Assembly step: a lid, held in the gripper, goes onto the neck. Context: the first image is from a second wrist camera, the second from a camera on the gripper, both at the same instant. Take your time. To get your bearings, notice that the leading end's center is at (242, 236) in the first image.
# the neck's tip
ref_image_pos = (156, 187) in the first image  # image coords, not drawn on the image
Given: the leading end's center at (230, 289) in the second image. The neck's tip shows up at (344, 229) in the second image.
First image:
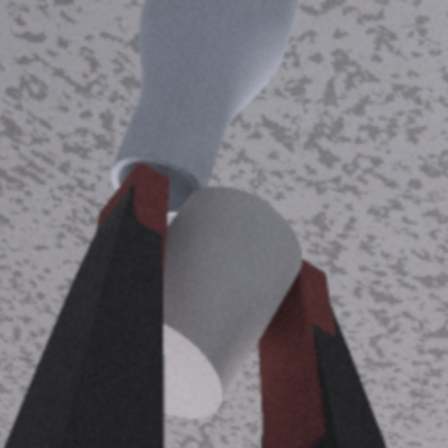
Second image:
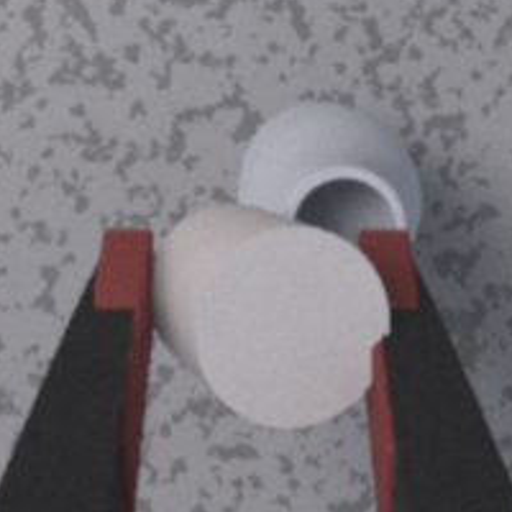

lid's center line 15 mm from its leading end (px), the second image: (261, 307)
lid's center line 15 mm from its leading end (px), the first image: (199, 300)

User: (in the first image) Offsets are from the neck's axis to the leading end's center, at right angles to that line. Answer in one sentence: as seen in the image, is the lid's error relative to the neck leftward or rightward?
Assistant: Its error is rightward.

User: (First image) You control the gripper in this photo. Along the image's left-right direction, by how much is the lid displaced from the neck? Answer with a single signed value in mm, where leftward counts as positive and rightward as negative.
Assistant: -16 mm
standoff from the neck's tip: 0.5 cm
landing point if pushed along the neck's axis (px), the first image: (248, 213)

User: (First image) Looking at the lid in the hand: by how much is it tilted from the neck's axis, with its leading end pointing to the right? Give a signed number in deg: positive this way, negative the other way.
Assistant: 14

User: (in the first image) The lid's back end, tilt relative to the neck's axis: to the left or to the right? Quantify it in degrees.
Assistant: 14° left
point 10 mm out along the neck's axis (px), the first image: (138, 235)
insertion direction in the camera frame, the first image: [0.25, -0.72, 0.65]
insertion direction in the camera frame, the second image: [0.00, -0.01, 1.00]
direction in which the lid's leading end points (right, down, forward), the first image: [0.45, -0.57, 0.68]
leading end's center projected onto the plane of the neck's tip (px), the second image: (231, 283)

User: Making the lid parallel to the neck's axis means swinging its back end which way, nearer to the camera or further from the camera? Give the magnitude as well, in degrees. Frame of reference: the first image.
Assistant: 5° further

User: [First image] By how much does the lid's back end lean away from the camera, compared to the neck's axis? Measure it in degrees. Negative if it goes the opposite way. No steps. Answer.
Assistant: -5
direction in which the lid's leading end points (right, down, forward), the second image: [-0.25, 0.00, 0.97]
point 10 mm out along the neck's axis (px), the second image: (349, 239)
